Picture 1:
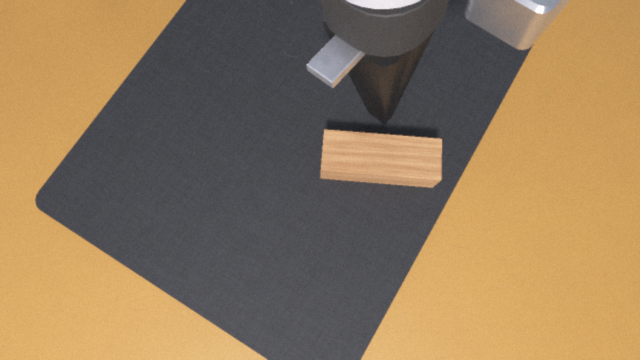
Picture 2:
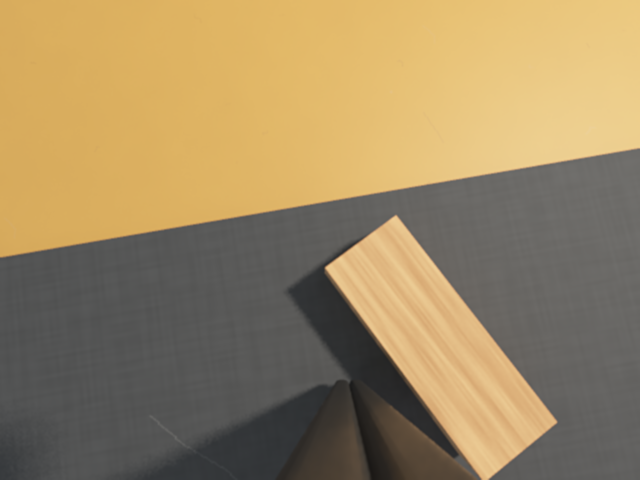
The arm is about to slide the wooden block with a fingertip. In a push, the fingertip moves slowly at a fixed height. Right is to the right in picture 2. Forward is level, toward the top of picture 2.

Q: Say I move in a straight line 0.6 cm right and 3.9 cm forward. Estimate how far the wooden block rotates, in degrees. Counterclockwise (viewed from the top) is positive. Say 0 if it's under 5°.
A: -19

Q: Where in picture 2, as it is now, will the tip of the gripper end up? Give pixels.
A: [364, 294]

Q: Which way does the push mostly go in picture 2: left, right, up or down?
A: up

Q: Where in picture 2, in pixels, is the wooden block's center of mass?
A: [429, 339]

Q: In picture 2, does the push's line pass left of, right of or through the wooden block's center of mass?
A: Left of it

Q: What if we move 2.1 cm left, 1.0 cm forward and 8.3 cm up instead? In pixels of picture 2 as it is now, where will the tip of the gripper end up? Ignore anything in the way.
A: [257, 451]
